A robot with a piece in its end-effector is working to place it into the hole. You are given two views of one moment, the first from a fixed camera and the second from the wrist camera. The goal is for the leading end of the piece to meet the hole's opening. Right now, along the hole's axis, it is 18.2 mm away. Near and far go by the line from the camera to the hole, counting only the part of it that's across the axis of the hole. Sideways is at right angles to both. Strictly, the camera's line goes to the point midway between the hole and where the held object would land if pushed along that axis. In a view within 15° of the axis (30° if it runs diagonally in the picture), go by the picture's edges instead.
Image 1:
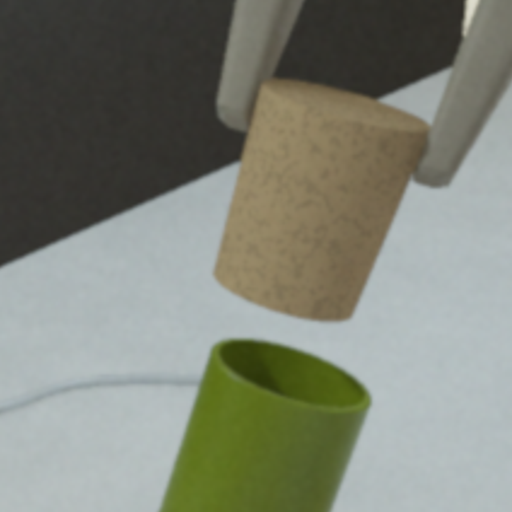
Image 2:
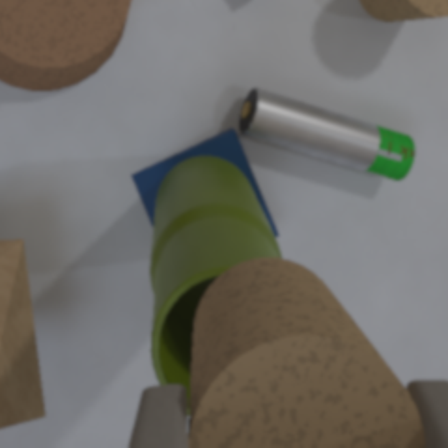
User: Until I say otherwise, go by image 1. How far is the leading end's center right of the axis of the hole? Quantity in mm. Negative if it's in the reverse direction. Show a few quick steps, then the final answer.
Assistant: Leading end at (282, 292), hole at (291, 372)
Gap along the axis ≈ 18.2 mm
Pushed straight in, it lands at (253, 377)
Its miss has a component of 33.7 px left
Scale that way ≈ 5.3 px/mm
Offset = 33.7 / 5.3 = 6.4 mm
Final answer: -6.4

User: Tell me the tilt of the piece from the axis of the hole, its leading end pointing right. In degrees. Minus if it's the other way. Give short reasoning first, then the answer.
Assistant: Leading end at (282, 292)
30 mm back along its center line: (332, 143)
If it were straight, that would be at (332, 143)
The difference has a component of 0.0 px left
At about 5.7 px/mm, that's 0.0 / 5.7 = 0.0 mm
Its back end leans asin(0.0 / 30) = 0° that way
Final answer: 0

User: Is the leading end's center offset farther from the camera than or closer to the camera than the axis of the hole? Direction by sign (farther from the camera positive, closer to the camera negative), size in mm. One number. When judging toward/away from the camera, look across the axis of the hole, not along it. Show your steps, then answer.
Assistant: Image 1: leading end at (282, 292), hole at (291, 372)
Image 2: leading end at (268, 333), hole at (230, 347)
Let g be the gap along the axis, d the offset away from image 1's camera, and s the offset to the right in image 1
s ≈ -6.3 mm
In image 1 it looks 13.9 mm out along the axis: 0.94 g + 0.33 d = 13.9
In image 2 it looks -1.1 mm out along the axis: 0.4 g + 0.91 d - 0.08 s = -1.1
Solving: g = 18.2 mm, d = -9.8 mm
Final answer: -9.8

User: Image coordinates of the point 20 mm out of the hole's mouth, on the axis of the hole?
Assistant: (322, 280)

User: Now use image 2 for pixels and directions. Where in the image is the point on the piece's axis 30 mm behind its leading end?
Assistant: (297, 425)

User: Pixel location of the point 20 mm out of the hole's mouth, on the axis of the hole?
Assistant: (239, 398)

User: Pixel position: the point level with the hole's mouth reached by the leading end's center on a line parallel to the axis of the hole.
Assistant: (257, 295)
